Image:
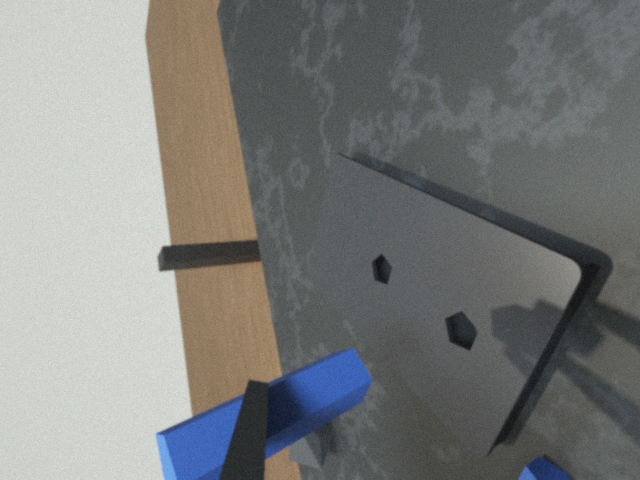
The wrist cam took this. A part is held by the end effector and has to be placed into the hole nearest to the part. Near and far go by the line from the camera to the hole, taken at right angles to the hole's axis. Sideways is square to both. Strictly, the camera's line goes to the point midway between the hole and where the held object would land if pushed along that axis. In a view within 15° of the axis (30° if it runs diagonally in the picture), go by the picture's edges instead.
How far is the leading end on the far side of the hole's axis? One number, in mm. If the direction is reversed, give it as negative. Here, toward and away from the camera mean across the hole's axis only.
-16
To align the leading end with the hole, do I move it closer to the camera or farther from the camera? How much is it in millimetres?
16 mm farther
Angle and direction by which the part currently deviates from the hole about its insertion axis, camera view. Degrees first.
8° clockwise
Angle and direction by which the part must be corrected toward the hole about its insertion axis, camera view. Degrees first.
8° counterclockwise
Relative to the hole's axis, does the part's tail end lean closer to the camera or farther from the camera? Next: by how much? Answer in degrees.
3° closer
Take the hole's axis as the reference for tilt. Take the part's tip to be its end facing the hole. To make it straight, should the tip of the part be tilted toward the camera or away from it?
The tip should be tilted 3° toward the camera.
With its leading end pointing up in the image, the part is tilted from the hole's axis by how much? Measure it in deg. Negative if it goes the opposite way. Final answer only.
7
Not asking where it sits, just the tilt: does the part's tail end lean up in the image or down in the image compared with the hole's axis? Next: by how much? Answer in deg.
7° down
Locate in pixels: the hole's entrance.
(460, 330)
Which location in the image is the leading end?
(351, 373)
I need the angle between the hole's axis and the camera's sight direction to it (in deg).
40
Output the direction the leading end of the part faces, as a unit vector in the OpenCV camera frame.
[0.78, -0.15, 0.60]
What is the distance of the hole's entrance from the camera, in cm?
19.1 cm
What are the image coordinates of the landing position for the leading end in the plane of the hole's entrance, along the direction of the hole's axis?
(490, 328)
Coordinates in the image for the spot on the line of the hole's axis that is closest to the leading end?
(326, 371)
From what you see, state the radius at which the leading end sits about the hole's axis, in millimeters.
16
